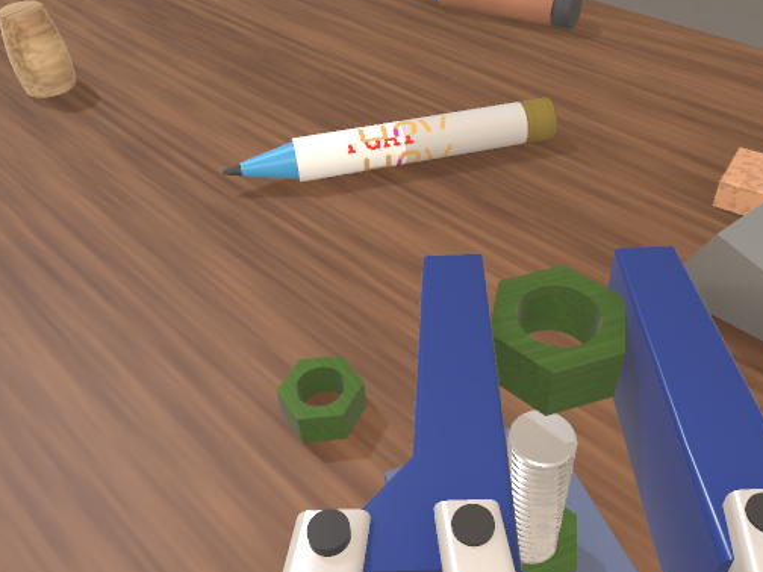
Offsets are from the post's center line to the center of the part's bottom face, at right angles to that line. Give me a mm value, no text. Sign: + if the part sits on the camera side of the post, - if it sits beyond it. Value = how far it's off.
-1.7
